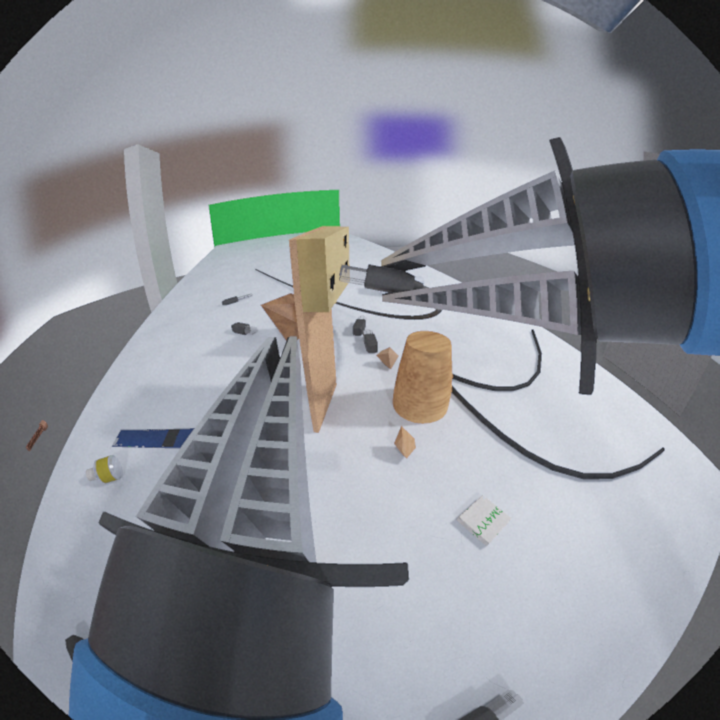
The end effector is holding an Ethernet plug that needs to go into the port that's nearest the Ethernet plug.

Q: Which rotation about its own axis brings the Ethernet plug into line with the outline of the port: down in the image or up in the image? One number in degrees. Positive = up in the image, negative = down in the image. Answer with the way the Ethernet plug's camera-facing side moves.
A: -26.6
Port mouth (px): (332, 281)
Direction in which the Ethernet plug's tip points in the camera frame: [-0.98, -0.19, 0.01]
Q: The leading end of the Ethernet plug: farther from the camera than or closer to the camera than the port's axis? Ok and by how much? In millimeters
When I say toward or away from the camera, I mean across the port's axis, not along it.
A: Hard to tell from this view: somewhere between 12.0 mm closer and 1.0 mm closer. I'd look again from closer, or from another side.
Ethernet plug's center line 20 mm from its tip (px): (374, 277)
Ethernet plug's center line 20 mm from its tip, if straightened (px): (374, 272)
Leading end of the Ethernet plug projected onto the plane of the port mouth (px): (331, 271)
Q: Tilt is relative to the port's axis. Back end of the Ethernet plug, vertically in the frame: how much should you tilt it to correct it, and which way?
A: 8.6°, up
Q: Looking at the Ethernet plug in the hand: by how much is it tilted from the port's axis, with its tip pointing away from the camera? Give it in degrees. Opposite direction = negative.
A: -5.2
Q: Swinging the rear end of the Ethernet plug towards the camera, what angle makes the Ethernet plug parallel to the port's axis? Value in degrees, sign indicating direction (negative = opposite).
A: 5.2
